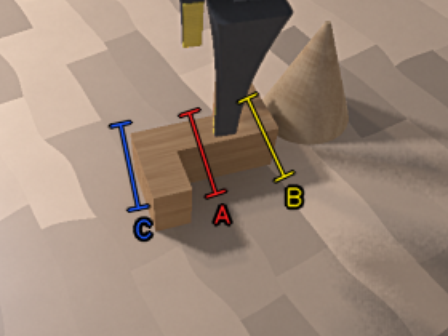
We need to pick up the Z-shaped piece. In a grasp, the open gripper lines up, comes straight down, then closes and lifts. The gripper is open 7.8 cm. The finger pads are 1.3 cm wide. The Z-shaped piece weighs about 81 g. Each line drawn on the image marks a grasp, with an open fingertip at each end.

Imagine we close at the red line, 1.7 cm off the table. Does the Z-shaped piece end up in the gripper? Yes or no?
Yes
